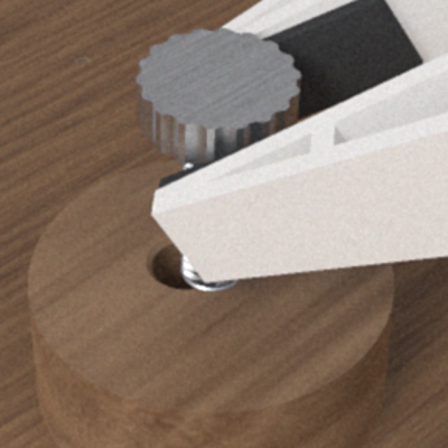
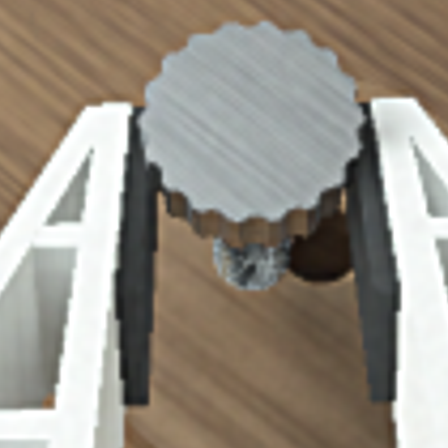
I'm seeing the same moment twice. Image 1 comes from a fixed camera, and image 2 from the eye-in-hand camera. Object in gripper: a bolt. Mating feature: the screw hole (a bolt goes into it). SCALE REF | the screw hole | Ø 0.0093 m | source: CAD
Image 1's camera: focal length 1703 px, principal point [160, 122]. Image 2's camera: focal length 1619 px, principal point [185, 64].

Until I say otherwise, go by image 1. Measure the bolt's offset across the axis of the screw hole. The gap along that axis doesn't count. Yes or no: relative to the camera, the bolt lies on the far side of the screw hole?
No
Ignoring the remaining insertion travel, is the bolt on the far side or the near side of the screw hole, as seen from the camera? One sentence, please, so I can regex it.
It is on the near side.
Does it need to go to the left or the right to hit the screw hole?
left
